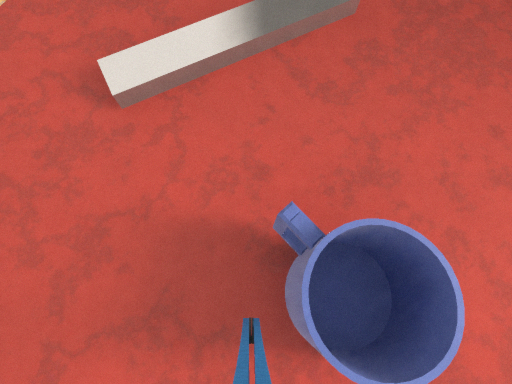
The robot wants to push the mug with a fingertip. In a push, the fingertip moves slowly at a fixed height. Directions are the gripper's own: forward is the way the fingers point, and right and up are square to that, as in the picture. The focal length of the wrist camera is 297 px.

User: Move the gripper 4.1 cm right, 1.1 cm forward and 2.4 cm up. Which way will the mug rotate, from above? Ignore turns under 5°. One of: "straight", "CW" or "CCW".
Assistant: CW

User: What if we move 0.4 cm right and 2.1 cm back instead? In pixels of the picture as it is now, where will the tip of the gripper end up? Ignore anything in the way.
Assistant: (259, 345)

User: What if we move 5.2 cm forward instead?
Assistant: (250, 282)

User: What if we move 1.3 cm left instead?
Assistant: (227, 321)

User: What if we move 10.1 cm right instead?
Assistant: (430, 316)

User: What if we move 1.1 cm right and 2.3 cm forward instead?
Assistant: (267, 300)

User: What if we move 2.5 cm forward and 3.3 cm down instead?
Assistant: (251, 347)
